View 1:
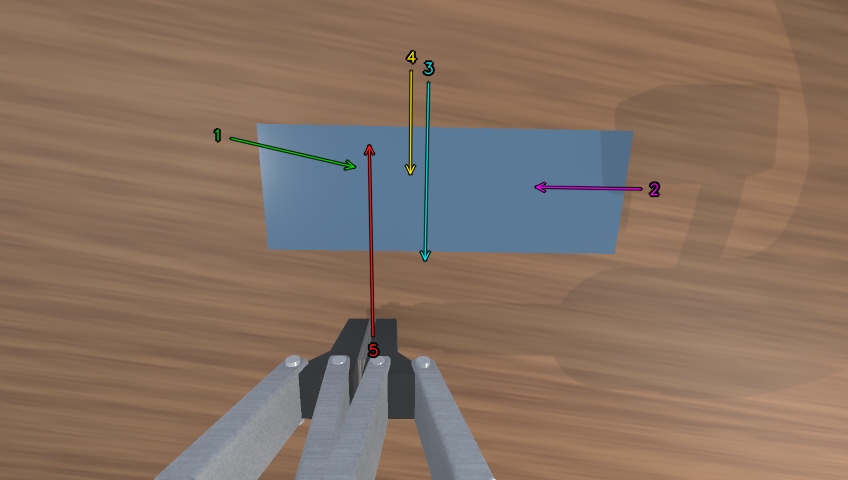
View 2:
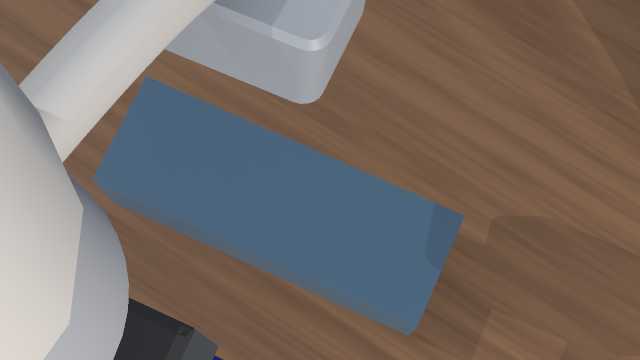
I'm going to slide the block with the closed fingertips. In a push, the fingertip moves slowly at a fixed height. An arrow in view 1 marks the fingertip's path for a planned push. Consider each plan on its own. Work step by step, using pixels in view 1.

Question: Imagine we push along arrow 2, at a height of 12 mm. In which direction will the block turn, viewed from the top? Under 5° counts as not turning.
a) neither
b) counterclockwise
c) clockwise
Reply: Center of mass: [441, 187]
Path: [640, 188] to [536, 187]
The line of the push goes through the center of mass.
That leaves almost no lever to turn it.
Answer: a

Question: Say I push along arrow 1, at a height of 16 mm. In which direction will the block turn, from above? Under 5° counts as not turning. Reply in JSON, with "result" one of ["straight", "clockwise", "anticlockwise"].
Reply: Center of mass: [441, 187]
Path: [230, 138] to [354, 166]
The line of the push goes through the center of mass.
That leaves almost no lever to turn it.
Answer: {"result": "straight"}
